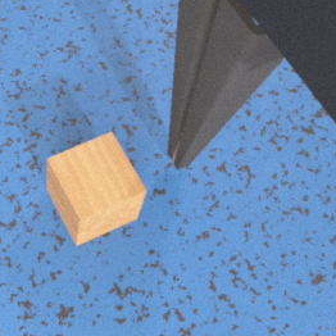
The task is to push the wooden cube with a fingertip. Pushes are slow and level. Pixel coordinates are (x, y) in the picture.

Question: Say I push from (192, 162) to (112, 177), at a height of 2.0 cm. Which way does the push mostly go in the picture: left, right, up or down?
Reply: left

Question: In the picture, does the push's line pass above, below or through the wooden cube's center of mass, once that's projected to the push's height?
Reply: Through it

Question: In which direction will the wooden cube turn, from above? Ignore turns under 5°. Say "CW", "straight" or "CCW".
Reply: straight
